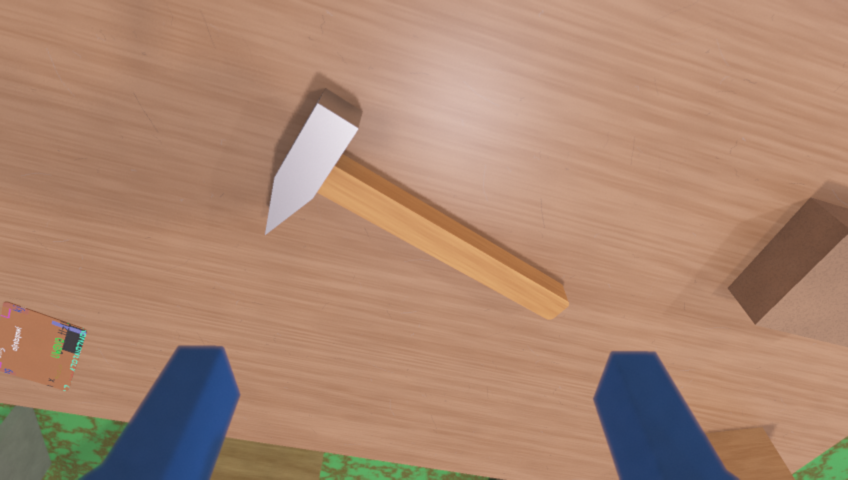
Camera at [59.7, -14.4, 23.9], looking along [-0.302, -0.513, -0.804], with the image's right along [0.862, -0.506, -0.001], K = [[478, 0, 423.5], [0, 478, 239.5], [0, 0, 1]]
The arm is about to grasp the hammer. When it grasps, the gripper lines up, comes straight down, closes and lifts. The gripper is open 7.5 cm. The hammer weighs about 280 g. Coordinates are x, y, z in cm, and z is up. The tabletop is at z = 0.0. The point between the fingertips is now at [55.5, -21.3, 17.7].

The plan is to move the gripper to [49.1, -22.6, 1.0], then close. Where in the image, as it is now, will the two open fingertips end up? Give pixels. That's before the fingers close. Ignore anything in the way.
[262, 170] and [401, 173]

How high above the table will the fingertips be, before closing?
1.0 cm

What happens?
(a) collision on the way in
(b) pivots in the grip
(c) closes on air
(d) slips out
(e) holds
e
